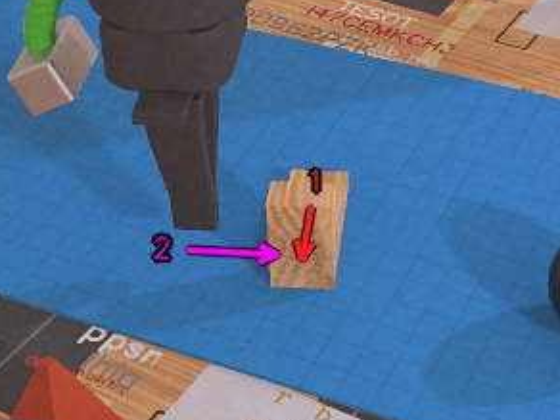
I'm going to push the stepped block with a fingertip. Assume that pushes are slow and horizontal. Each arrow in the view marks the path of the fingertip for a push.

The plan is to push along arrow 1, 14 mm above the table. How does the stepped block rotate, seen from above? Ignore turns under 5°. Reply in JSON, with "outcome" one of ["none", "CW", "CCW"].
{"outcome": "none"}

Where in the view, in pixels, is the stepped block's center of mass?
(307, 227)

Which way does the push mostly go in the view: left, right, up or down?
down

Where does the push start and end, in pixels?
From (311, 208) to (302, 258)
